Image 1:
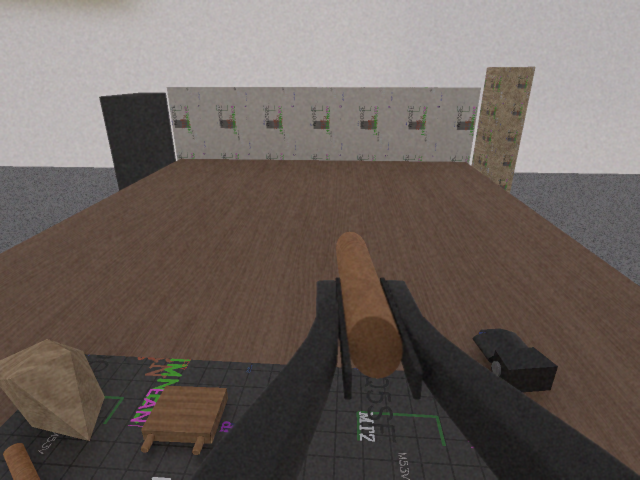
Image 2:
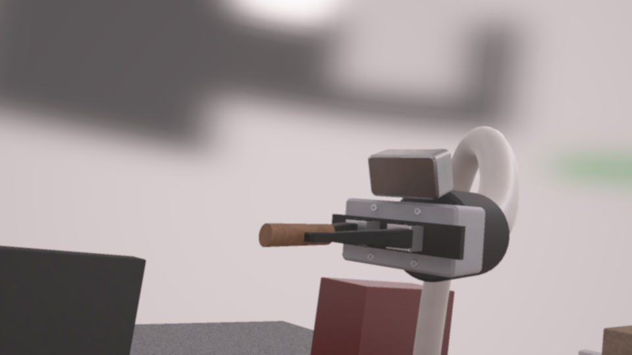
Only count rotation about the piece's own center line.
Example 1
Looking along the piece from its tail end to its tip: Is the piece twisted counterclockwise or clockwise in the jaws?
counterclockwise
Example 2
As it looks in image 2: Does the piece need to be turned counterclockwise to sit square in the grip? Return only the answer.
yes
